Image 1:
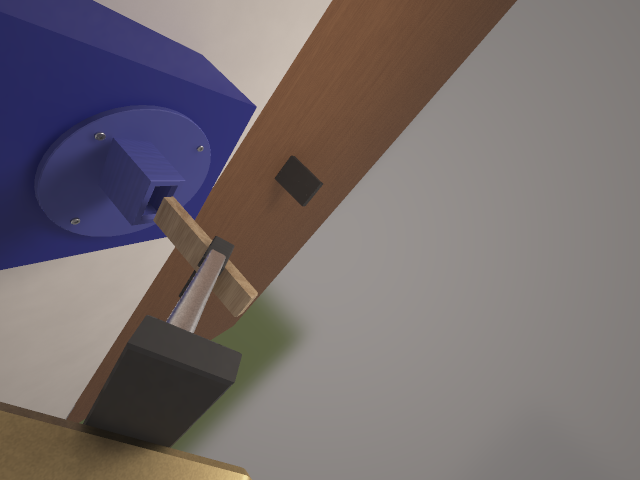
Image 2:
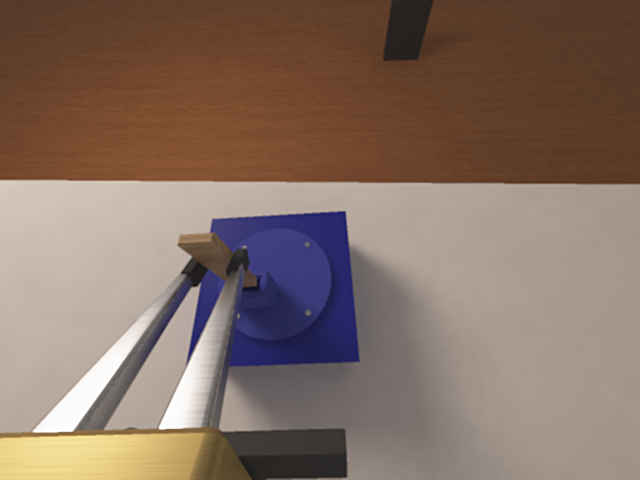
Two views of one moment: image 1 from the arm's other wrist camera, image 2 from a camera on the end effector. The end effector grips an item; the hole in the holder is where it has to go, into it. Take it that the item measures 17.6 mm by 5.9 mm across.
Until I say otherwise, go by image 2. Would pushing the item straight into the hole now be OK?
Yes. It's lined up and straight, so guide it straight in.
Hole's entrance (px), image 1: [159, 203]
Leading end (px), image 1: [162, 207]
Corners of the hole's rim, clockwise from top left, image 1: [157, 188], [173, 188], [160, 215], [144, 217]
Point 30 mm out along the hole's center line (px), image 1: [191, 240]
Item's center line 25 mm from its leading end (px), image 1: [189, 238]
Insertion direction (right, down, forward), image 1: [-0.69, -0.70, 0.18]
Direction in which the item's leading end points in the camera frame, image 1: [-0.69, -0.70, 0.18]
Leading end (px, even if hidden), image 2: [245, 282]
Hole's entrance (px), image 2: [245, 284]
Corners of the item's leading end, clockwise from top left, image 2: [235, 280], [256, 279], [255, 285], [234, 286]
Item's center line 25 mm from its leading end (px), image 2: [233, 271]
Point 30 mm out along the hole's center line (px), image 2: [230, 271]
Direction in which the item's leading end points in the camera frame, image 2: [0.06, 0.44, 0.90]
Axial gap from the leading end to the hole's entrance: 2.9 mm
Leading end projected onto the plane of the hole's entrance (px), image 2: [246, 283]
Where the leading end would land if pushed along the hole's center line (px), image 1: [159, 204]
